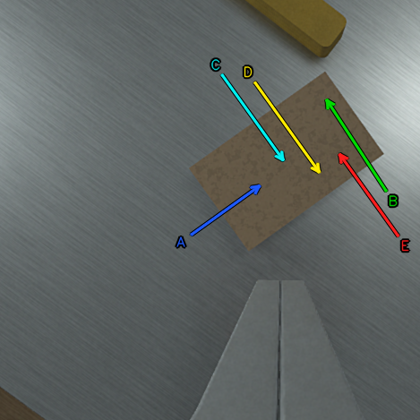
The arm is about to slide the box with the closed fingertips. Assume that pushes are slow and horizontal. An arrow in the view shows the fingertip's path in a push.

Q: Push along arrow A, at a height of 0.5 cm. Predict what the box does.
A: It slides along with almost no turn.
